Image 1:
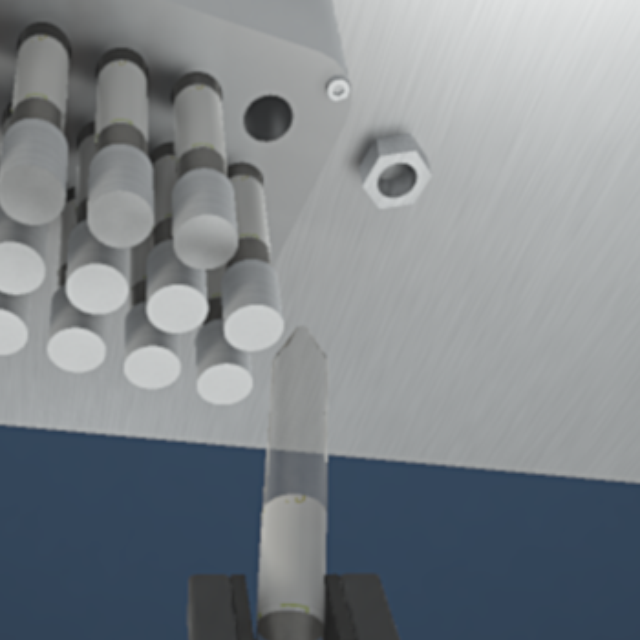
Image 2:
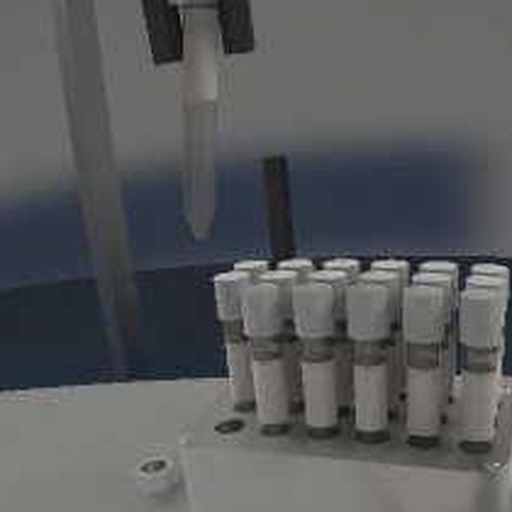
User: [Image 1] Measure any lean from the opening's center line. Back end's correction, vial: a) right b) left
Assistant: a

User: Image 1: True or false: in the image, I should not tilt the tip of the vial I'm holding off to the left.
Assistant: False

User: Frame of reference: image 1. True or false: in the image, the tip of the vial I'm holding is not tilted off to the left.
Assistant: True

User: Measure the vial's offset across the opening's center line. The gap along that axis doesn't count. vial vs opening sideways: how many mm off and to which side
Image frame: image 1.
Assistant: 1.1 mm, right

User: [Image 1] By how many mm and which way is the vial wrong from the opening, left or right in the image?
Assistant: 1.1 mm right

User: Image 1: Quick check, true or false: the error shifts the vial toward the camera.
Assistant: False

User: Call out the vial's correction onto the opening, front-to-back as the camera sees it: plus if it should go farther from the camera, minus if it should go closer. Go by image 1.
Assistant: -2.3 mm

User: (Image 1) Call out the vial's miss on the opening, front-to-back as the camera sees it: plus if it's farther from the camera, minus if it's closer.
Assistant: +2.3 mm
